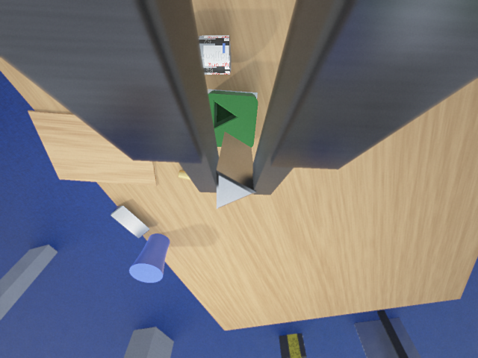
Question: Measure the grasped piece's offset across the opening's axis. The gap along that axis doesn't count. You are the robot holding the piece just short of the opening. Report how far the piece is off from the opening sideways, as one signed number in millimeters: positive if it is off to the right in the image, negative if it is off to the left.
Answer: +14.8 mm
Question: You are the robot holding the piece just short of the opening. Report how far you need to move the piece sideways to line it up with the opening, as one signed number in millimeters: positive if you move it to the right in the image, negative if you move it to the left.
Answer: -14.8 mm
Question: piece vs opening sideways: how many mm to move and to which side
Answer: 14.8 mm, left
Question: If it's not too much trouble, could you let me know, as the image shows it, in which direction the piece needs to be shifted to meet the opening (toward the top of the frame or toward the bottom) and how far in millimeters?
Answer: Toward the top of the frame, 5.2 mm
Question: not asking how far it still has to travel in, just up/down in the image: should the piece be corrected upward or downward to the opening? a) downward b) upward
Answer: b
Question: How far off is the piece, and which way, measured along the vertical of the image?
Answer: 5.2 mm toward the bottom
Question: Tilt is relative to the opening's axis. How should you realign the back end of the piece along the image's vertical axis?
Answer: Tilt it up
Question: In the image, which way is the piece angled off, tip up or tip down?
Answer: Tip up
